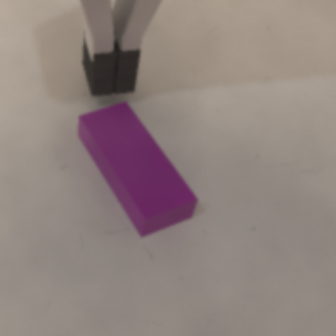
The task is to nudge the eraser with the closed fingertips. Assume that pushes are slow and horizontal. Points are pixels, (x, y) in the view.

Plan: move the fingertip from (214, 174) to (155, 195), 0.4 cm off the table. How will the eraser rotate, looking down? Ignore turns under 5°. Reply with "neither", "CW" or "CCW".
CW
